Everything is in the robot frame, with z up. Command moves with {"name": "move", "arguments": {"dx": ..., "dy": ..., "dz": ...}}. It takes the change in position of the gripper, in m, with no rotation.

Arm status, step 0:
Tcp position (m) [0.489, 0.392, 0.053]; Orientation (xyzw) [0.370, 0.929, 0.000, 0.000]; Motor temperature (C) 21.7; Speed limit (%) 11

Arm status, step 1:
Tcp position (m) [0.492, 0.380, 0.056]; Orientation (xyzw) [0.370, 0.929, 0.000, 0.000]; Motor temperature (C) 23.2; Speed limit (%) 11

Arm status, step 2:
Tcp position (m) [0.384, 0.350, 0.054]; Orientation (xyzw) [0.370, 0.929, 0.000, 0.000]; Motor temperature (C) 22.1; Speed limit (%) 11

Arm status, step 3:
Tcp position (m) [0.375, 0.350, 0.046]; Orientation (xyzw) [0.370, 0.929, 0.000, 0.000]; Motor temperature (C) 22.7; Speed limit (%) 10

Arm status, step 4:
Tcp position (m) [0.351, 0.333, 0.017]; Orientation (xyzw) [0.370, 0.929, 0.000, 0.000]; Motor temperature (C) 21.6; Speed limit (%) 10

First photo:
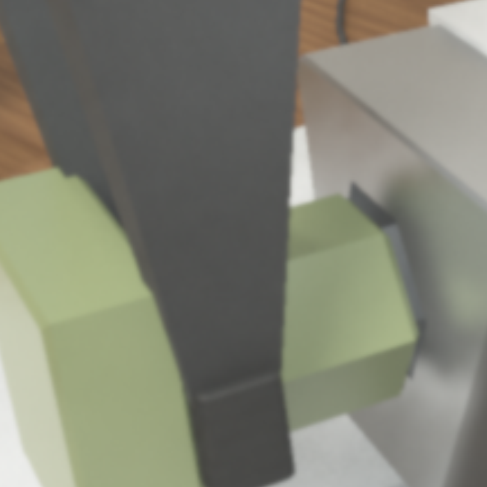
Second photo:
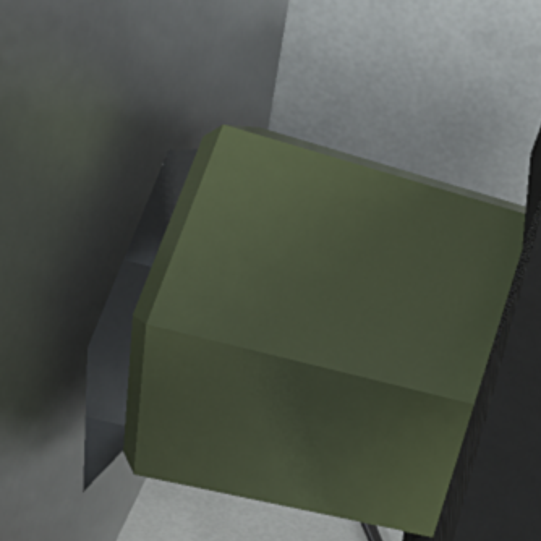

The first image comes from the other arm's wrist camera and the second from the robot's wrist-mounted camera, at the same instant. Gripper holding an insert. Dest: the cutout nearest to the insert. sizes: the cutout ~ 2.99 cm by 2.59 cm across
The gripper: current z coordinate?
0.017
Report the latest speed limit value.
10%
